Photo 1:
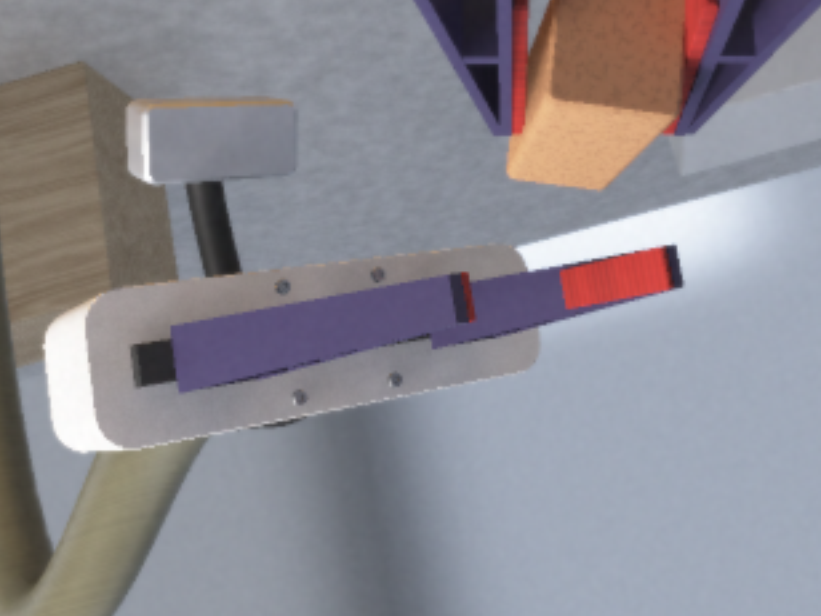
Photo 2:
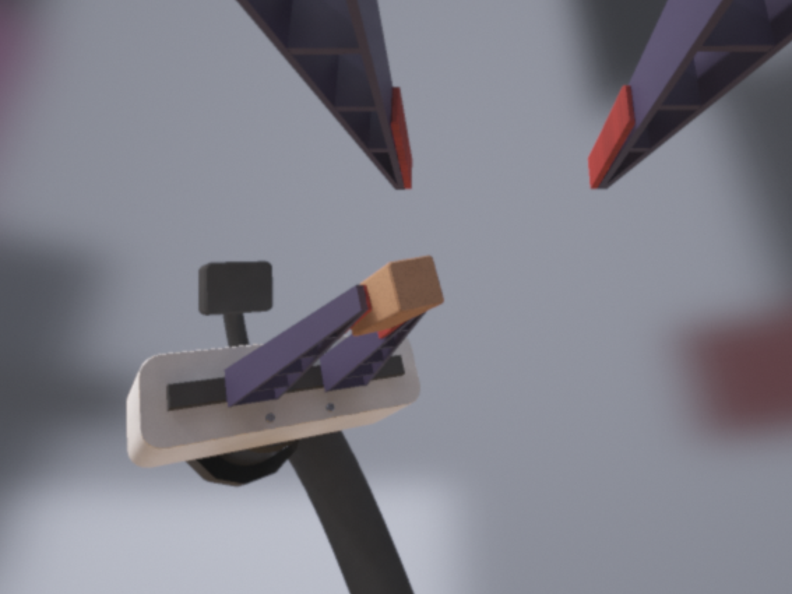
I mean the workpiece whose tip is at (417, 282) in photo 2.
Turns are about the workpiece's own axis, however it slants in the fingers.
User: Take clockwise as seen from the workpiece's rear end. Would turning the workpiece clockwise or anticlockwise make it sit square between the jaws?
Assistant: anticlockwise

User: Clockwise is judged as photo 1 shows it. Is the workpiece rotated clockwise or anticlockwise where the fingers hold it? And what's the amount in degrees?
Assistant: clockwise, 6°

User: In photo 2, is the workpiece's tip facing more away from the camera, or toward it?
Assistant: toward

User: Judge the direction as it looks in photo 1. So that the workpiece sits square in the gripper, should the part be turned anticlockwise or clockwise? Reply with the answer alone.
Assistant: anticlockwise

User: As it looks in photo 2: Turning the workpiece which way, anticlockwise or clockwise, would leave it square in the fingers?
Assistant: clockwise
